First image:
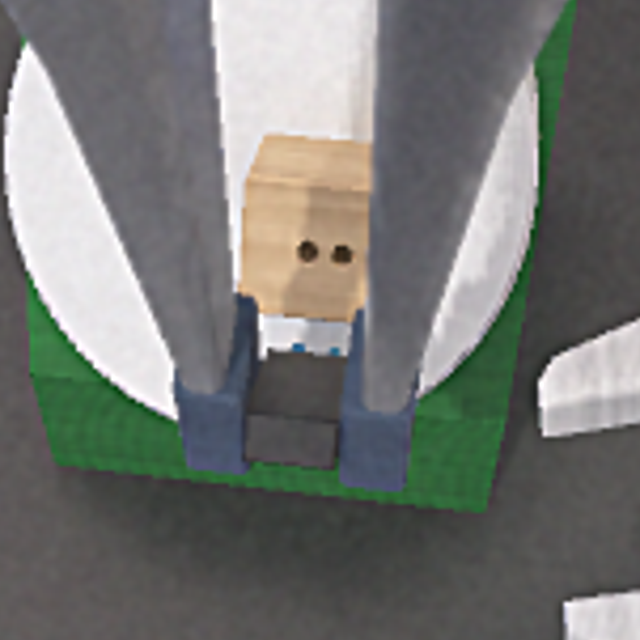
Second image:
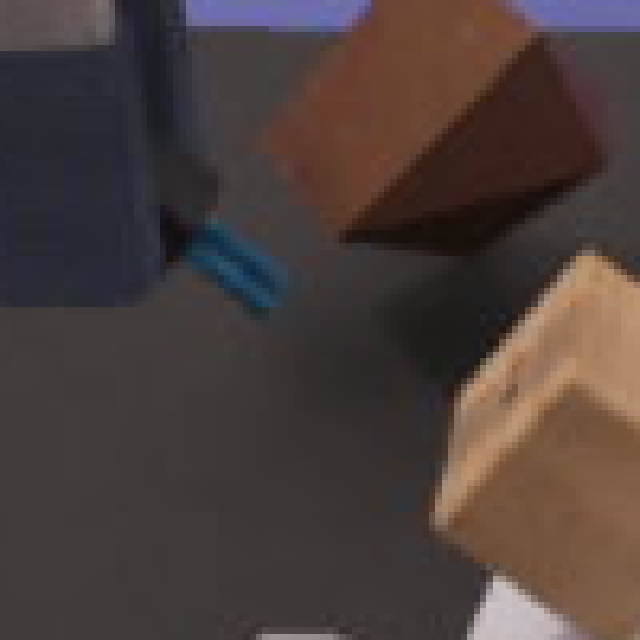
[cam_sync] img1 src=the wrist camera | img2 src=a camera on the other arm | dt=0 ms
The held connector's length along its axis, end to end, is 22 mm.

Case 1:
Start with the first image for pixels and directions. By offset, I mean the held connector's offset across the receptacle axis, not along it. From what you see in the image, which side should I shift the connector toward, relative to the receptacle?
The left
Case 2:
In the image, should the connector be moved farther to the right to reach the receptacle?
No
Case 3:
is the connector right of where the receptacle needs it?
yes
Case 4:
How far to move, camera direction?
3.6 mm toward the camera.
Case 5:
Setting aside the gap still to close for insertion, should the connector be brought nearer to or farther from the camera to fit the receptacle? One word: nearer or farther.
nearer
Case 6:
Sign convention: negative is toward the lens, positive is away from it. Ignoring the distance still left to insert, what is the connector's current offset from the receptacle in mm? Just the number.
3.6
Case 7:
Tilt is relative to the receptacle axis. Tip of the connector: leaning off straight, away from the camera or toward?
Away
